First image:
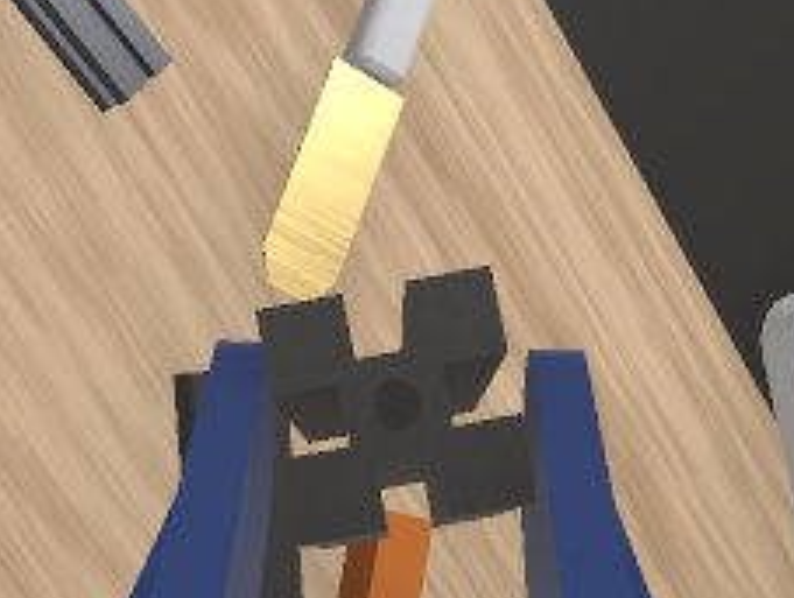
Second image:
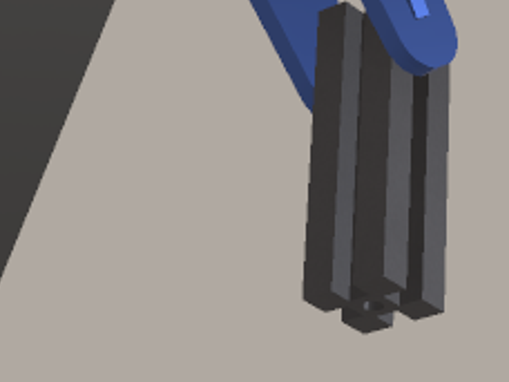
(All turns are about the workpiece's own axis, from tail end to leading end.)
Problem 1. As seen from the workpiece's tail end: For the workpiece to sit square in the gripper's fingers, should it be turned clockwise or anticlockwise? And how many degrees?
13 degrees clockwise
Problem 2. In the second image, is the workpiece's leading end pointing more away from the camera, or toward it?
Toward
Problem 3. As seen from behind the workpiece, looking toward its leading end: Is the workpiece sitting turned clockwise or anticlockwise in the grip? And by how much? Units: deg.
13 degrees anticlockwise
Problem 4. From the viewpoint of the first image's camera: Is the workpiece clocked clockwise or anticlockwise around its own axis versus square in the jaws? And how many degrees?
13 degrees anticlockwise
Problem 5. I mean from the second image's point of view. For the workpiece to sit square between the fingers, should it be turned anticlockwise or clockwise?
Anticlockwise
